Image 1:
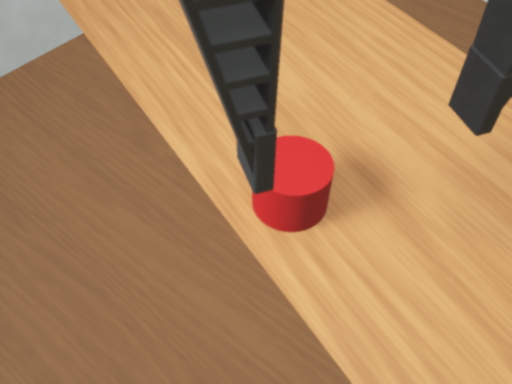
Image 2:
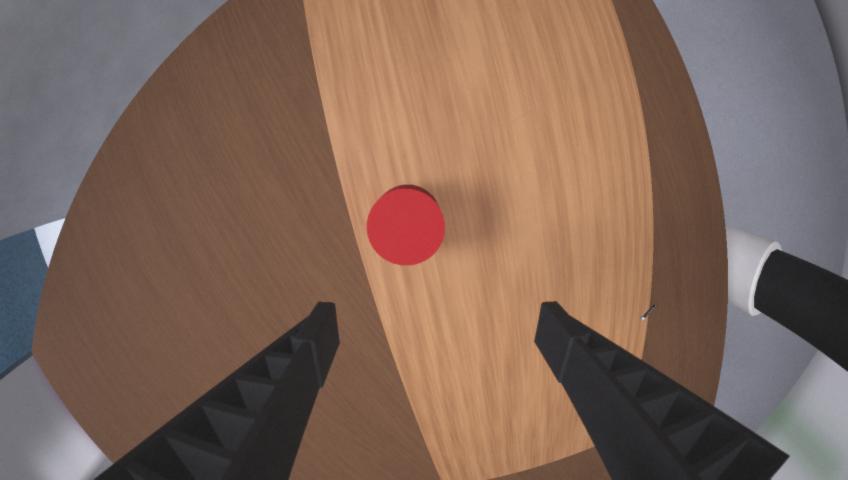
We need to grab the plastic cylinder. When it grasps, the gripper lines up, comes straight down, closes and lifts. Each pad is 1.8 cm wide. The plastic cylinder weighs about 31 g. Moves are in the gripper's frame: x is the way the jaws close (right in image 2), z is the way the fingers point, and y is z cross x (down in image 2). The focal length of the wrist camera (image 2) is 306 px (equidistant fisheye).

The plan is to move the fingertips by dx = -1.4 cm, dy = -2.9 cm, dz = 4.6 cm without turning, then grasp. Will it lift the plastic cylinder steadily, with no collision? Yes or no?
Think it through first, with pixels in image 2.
Open fingertips: (328, 230) and (488, 231)
Their height above the table: 2.2 cm
Way in: clear.
The fingers overlap it by 0.7 cm from their tips.
Width at the pads: 3.8 cm
Once gripped, the pads press on it head-on.
Weight: about 31 g
Center of mass: (406, 222), 0.3 cm horizontally from the middle of where it's gripped
The pads can hold that.
Answer: Yes

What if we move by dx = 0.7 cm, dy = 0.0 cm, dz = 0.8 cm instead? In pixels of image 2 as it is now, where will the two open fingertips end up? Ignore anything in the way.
(357, 316) and (545, 313)

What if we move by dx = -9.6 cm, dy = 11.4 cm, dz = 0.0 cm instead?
(231, 447) and (346, 470)

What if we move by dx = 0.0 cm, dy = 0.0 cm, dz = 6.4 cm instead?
(362, 270) and (500, 271)

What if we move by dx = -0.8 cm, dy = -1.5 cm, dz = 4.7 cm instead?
(342, 255) and (498, 257)
